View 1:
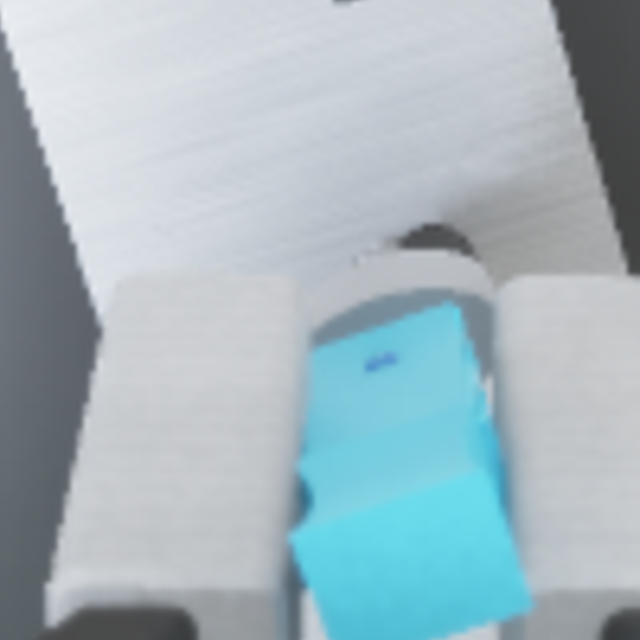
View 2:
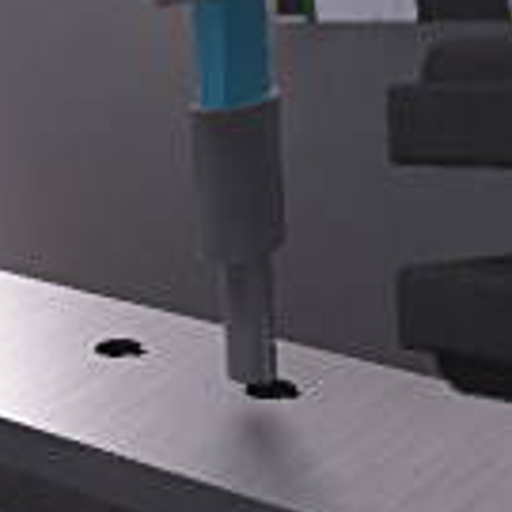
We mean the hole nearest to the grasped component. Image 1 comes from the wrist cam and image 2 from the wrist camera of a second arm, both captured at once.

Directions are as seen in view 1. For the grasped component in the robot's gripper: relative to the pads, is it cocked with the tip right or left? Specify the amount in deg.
Left, 1.2 deg

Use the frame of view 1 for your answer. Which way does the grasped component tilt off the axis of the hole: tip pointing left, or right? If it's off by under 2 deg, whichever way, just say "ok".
ok

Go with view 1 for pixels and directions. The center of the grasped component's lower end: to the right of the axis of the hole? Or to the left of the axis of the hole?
Left

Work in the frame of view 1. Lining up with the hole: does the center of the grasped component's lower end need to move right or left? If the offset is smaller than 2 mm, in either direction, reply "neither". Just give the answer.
Right
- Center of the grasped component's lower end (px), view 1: [384, 282]
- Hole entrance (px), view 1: [433, 267]
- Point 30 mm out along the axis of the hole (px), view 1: [442, 345]
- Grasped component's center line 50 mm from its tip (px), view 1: [398, 425]
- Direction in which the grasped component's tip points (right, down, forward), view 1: [-0.04, -0.17, 0.98]
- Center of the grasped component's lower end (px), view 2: [249, 375]
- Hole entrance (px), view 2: [270, 388]
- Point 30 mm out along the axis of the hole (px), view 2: [256, 130]
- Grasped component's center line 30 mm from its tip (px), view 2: [235, 111]
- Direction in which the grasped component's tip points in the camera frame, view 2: [0.07, 0.99, 0.14]
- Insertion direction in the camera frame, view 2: [0.07, 0.99, 0.15]
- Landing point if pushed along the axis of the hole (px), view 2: [250, 398]
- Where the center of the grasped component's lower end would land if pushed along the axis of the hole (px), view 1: [384, 276]
